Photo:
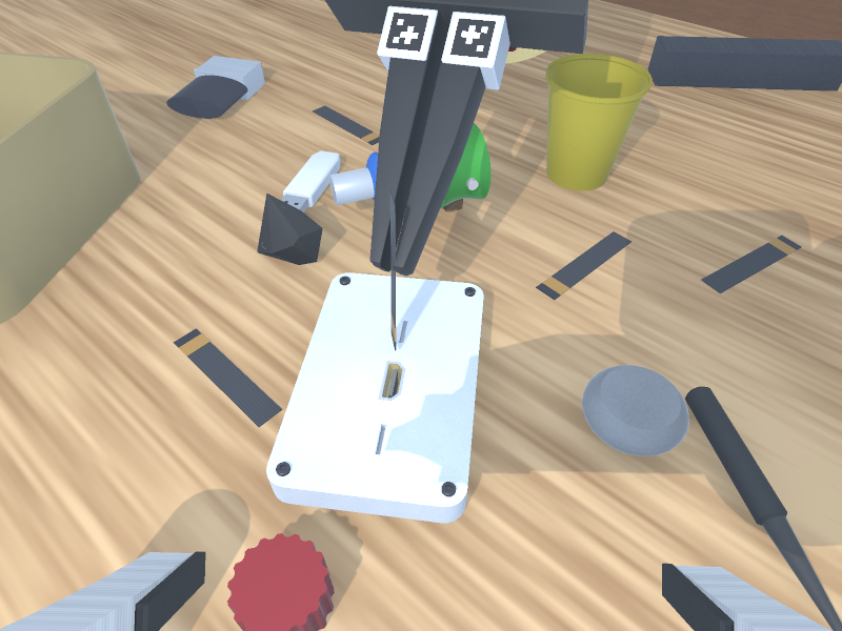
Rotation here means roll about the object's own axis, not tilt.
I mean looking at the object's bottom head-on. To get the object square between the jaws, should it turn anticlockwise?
yes
